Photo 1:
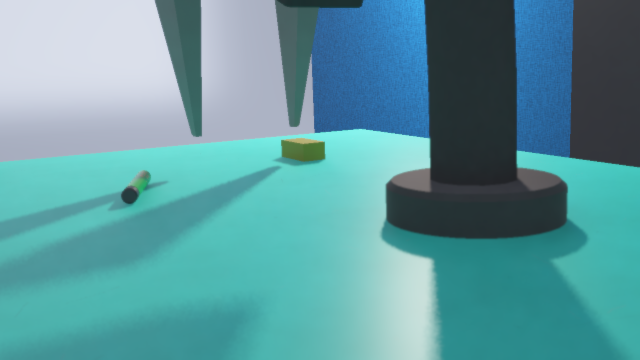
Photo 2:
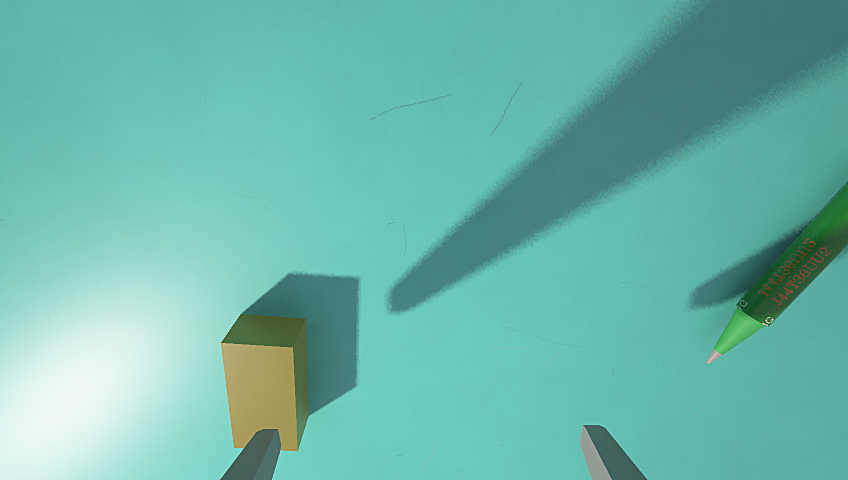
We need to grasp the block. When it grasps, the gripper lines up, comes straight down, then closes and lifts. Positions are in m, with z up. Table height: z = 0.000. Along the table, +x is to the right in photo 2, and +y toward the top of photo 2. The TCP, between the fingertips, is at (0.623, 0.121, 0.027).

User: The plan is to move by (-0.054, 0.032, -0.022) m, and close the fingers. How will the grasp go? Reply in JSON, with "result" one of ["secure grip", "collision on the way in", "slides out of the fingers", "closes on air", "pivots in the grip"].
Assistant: {"result": "closes on air"}

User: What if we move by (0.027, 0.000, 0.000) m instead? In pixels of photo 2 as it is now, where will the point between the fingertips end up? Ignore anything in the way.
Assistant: (526, 435)
